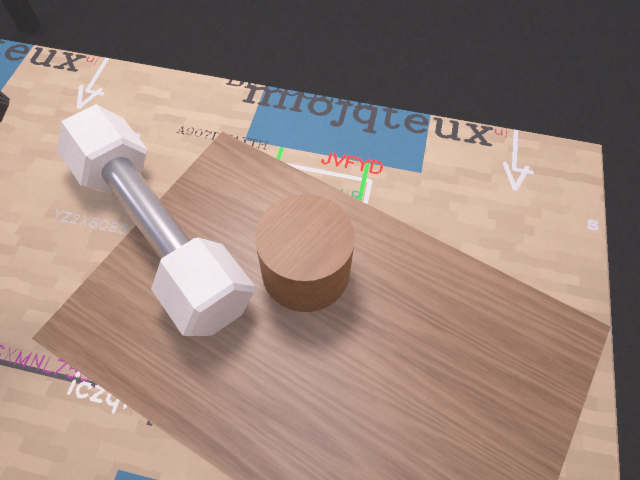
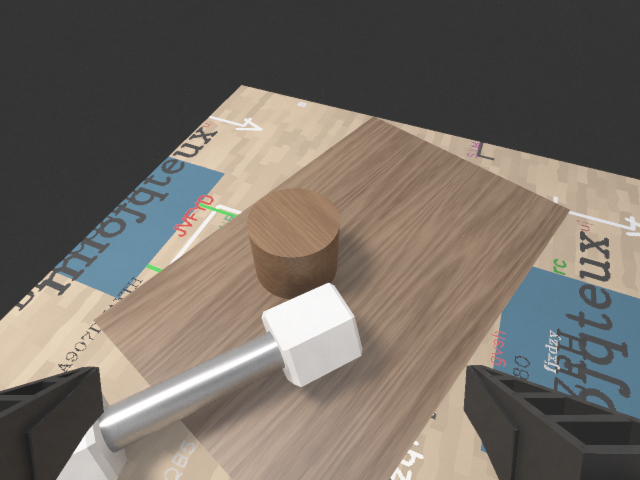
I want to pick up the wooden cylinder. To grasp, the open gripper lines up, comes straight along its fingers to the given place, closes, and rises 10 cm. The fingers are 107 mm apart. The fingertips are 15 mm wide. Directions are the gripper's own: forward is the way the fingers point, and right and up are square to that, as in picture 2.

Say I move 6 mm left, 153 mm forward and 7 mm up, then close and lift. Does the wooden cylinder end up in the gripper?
No.
